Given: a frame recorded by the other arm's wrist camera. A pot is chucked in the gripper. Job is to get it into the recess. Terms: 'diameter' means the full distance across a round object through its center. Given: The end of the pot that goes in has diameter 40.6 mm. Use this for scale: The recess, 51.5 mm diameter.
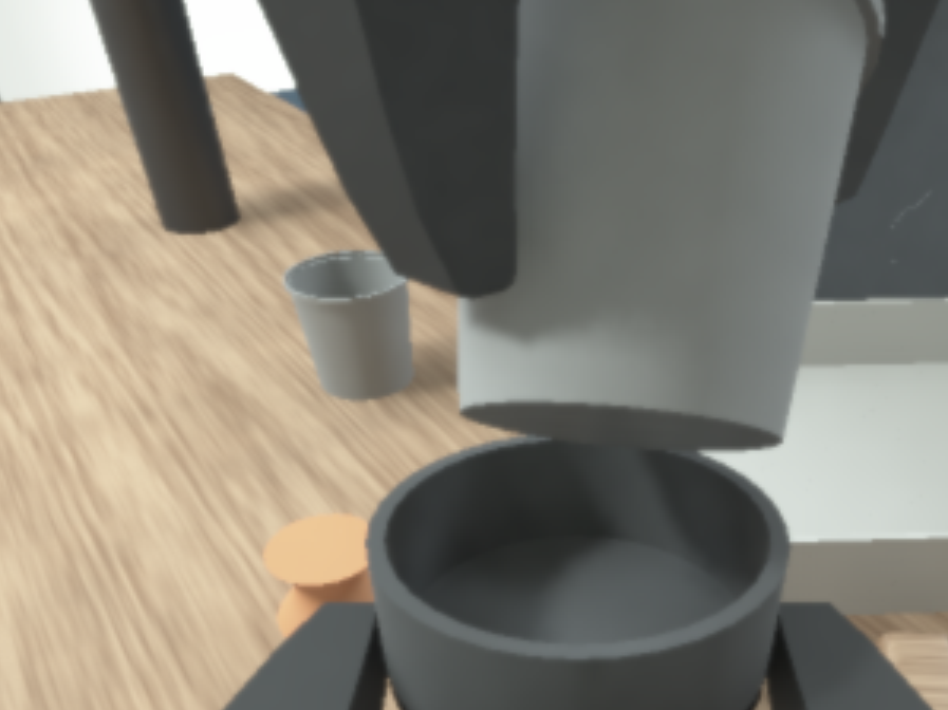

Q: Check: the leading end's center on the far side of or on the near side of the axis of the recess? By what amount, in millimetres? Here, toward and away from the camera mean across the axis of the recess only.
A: Far side, 2.3 mm

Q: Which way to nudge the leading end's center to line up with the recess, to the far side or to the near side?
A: Near side

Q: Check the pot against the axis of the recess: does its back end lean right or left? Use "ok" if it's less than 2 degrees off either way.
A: Right

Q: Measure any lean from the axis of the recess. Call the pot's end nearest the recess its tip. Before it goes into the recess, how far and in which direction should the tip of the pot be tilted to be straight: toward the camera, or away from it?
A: 32° away from the camera

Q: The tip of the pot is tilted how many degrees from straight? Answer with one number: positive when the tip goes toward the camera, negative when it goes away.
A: +32°

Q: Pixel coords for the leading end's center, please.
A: [619, 430]

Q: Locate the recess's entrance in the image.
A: [577, 524]

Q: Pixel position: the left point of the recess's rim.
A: [388, 520]

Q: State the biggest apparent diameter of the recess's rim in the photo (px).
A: 386 px

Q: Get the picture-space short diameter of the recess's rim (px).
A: 204 px

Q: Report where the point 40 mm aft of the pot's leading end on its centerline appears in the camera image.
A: [654, 83]

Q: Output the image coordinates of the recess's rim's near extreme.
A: [570, 644]

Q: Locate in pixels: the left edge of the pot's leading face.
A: [461, 415]

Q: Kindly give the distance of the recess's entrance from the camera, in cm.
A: 11.4 cm

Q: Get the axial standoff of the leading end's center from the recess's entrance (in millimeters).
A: 12.4 mm

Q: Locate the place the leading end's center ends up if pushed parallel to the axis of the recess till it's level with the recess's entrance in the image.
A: [616, 516]

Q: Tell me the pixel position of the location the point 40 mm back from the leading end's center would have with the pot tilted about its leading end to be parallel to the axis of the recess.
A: [636, 34]

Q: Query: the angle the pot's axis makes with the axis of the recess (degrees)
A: 32 degrees
